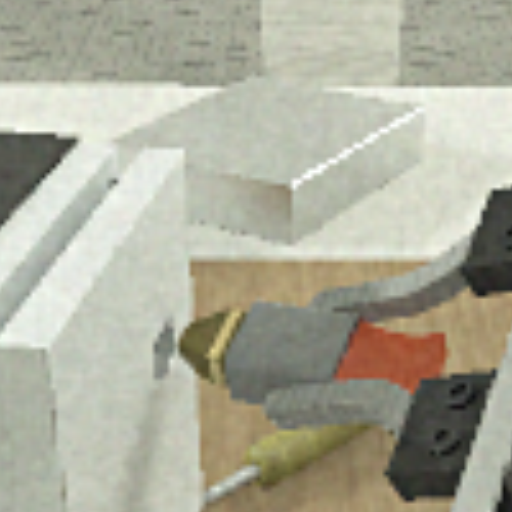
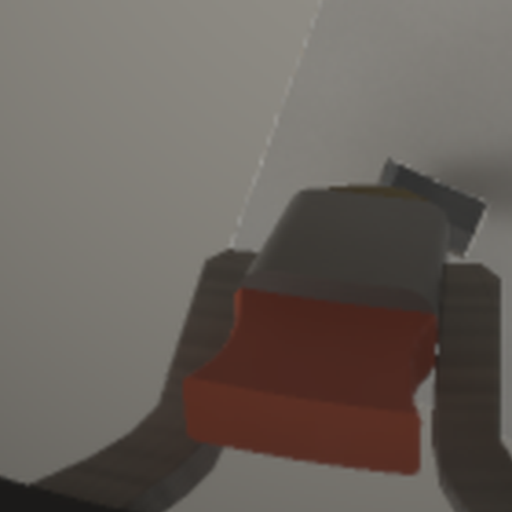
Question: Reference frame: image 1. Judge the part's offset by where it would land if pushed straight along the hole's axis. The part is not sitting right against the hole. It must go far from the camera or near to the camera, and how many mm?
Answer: Near to the camera, by 4.2 mm.

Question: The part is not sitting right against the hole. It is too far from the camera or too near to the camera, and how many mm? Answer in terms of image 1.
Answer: Too far from the camera, by 4.2 mm.

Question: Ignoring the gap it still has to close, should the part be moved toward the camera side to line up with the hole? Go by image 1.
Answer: Yes

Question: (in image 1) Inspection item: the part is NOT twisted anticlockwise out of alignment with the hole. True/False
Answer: False

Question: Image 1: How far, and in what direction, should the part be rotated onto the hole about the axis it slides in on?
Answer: 17.3 degrees clockwise

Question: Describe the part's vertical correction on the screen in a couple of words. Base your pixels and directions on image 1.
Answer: Move it down

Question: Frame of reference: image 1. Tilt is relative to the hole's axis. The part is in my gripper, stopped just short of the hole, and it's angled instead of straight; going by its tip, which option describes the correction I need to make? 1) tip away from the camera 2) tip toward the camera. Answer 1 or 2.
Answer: 2

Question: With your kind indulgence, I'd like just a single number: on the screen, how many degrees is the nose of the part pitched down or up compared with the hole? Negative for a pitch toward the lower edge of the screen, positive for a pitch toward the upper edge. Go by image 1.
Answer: +4.3°

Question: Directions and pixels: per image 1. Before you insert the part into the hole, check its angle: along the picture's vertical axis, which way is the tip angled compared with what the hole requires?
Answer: Up

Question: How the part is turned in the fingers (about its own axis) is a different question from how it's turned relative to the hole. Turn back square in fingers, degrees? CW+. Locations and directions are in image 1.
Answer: -4.7°

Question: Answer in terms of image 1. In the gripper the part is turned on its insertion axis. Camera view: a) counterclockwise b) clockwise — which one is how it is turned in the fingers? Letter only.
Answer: b

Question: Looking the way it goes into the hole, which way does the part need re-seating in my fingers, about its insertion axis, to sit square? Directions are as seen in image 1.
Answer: Counterclockwise
